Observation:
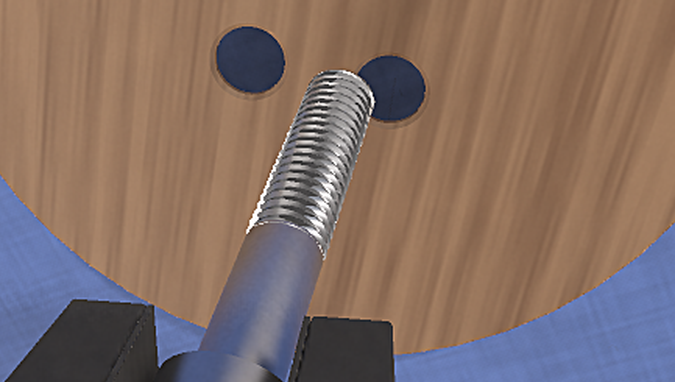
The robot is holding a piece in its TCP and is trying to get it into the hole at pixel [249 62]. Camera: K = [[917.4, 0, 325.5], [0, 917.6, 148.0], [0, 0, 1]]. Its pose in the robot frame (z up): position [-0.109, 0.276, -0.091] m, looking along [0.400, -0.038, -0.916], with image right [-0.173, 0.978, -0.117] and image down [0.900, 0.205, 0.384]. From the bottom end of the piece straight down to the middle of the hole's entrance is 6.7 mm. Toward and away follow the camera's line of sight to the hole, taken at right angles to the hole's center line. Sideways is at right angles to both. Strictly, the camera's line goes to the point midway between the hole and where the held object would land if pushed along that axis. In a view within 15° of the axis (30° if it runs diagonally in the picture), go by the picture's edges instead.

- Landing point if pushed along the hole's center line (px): (345, 83)
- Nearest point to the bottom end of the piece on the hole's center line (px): (241, 74)
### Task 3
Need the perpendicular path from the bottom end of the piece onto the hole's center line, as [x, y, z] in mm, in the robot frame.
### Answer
[-0.1, -17.5, 0.0]
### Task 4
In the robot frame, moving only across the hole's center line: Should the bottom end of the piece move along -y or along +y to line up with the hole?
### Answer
-y
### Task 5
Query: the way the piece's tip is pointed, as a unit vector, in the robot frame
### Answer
[-0.32, 0.07, -0.94]
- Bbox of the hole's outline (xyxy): [213, 27, 284, 96]
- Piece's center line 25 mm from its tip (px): (304, 194)
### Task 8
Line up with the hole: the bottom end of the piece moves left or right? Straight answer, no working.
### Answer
Left
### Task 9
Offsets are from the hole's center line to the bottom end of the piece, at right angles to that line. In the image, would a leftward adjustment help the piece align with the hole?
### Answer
Yes
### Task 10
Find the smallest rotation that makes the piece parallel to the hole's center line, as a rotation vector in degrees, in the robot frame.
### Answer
[-4, -19, 0]
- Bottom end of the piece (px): (341, 95)
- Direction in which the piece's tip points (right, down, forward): [0.23, -0.64, 0.73]
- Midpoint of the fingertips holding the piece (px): (231, 378)
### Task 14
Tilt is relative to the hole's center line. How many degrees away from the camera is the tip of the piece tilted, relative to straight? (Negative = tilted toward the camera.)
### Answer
-19°
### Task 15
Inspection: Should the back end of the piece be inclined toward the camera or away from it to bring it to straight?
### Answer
The back end should be inclined 19° toward the camera.
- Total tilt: 19°
